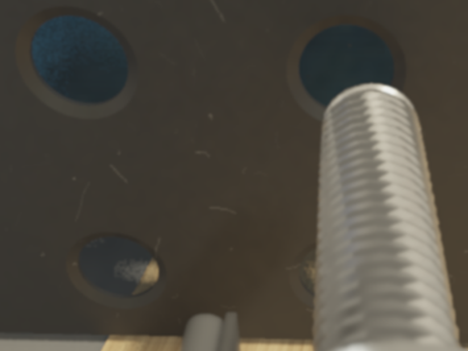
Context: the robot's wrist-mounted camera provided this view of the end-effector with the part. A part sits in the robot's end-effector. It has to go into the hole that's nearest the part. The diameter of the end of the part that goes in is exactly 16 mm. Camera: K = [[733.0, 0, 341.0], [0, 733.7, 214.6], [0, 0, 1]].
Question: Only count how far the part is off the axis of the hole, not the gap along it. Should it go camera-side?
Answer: Yes.
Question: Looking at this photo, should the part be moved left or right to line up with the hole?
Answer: It should be moved left.
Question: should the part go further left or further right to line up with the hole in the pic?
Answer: further left
